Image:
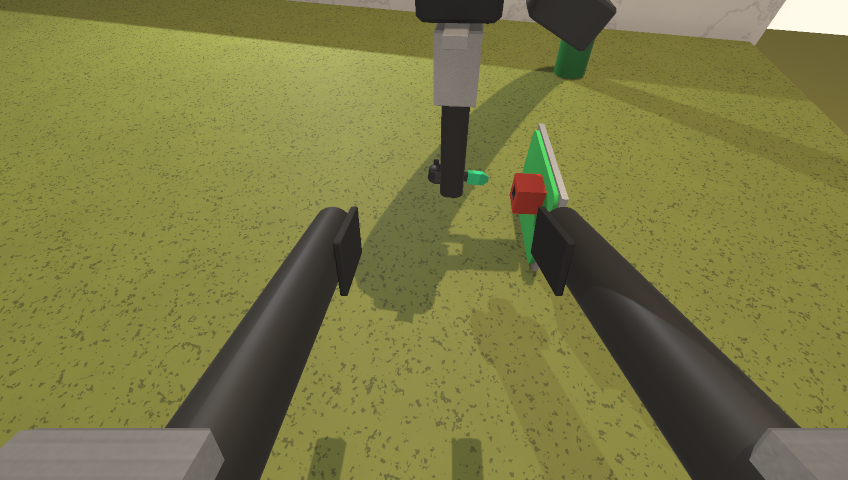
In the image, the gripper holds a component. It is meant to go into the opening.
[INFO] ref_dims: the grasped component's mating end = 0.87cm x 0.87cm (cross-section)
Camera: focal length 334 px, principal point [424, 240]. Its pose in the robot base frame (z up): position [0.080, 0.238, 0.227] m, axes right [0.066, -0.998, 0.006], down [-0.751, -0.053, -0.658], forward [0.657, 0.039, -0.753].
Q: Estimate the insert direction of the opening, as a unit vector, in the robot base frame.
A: [0.00, -1.00, 0.00]
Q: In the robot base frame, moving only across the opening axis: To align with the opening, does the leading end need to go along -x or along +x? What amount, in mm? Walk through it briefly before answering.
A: Move down in the image ≈ 10.0 mm, along [-0.63, 0.00, -0.78]
Move farther from the camera ≈ -5.9 mm, along [0.78, 0.00, -0.63]
x: 10.0 × -0.63 + -5.9 × 0.78 = -10.9 mm
So: 10.9 mm -x
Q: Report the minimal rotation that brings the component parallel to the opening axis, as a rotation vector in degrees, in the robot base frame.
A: [-4, 0, 0]
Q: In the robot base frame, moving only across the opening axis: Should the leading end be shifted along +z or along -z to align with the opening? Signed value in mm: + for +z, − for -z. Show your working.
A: Move down in the image ≈ 10.0 mm, along [-0.63, 0.00, -0.78]
Move farther from the camera ≈ -5.9 mm, along [0.78, 0.00, -0.63]
z: 10.0 × -0.78 + -5.9 × -0.63 = -4.1 mm
So: -4.1
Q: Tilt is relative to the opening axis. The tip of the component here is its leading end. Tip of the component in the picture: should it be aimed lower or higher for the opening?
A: higher
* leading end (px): [488, 179]
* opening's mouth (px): [513, 193]
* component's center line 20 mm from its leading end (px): [462, 176]
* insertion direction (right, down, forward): [1.00, 0.05, -0.04]
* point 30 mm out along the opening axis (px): [474, 191]
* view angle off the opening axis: 78 degrees
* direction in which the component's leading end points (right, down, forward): [0.99, 0.10, 0.00]
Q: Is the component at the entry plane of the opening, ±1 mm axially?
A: no
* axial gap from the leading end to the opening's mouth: 19.5 mm
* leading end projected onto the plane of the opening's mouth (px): [513, 180]
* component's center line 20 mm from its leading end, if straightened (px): [462, 177]
